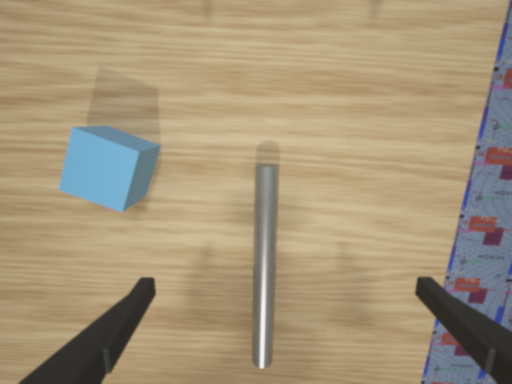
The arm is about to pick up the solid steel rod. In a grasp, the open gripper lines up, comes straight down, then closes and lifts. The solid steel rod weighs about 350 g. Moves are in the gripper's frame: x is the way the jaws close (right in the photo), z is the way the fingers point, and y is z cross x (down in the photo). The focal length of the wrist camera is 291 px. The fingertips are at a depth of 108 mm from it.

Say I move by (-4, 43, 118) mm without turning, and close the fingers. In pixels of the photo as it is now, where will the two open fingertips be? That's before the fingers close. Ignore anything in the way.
(206, 251) and (325, 250)

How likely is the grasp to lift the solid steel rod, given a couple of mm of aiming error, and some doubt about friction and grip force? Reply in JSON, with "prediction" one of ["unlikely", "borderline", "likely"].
{"prediction": "likely"}
